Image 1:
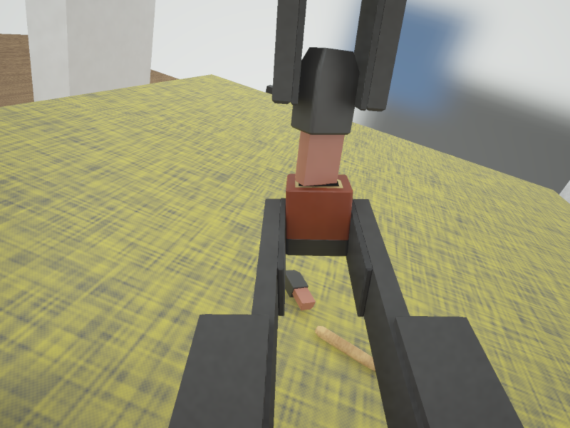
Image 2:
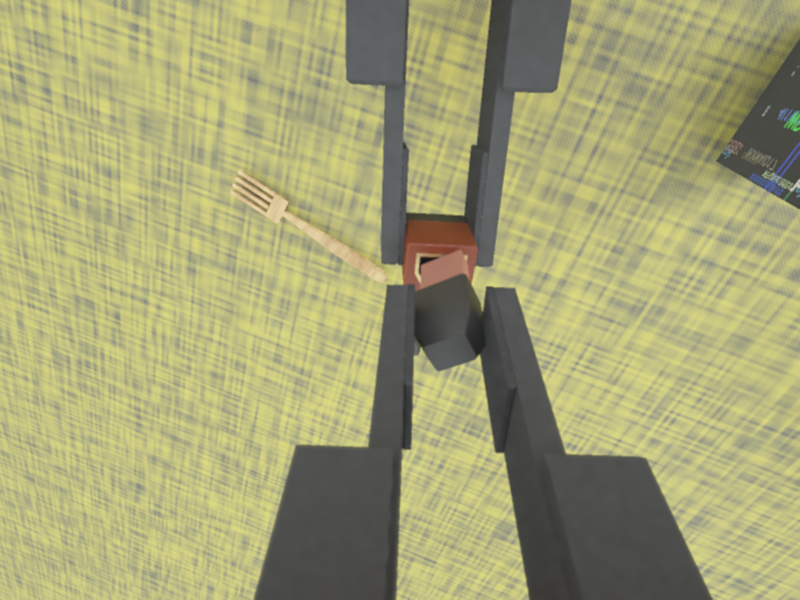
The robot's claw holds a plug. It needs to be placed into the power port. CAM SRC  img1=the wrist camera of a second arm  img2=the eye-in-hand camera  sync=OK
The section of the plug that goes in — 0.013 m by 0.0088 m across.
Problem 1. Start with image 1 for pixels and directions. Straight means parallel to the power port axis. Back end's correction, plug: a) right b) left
b
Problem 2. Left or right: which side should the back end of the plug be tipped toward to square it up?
Left
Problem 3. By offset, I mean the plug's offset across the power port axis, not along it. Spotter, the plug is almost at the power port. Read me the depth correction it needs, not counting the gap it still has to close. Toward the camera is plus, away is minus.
-1.3 mm
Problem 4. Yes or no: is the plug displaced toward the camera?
Yes
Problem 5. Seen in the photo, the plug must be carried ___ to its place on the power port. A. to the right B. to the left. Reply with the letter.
A
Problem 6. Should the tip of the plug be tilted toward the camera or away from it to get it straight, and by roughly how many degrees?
Away from the camera, 1.8°
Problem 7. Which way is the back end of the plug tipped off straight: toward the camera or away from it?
The back end is tipped away from the camera.
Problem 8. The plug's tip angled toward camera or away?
toward
